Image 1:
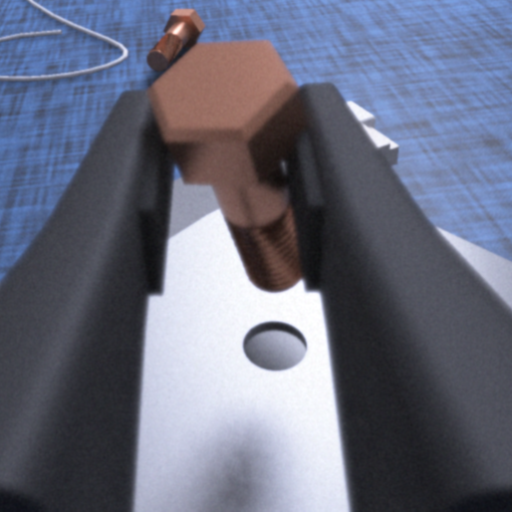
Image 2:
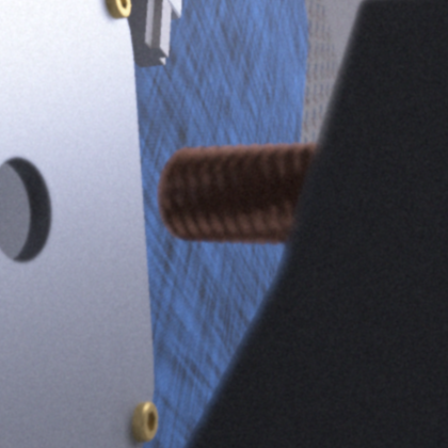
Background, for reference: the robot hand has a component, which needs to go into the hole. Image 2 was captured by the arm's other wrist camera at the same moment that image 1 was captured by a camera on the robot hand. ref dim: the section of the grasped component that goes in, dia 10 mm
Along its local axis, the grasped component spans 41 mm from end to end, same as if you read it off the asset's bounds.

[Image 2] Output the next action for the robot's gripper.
Swing the component's tail end 4 deg up in the image and 19 deg farther from the camera, pivoting on its tip. Move the component 0.7 mm closer to the camera. Then push it straight in.
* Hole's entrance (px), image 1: (274, 345)
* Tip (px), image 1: (276, 266)
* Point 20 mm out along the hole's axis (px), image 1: (272, 256)
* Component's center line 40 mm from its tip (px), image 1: (219, 87)
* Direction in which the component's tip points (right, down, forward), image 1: [0.27, 0.63, 0.73]
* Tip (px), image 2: (187, 194)
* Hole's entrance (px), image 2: (22, 209)
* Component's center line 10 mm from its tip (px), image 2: (270, 193)
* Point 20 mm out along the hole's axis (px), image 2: (209, 190)
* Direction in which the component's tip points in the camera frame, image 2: [-0.92, 0.03, 0.38]
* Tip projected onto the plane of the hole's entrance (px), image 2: (26, 210)
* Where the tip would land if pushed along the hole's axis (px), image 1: (278, 343)

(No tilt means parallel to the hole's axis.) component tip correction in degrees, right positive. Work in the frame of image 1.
-8

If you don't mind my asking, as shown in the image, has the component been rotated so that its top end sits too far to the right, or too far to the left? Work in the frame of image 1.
Its top end sits 8° too far to the left.
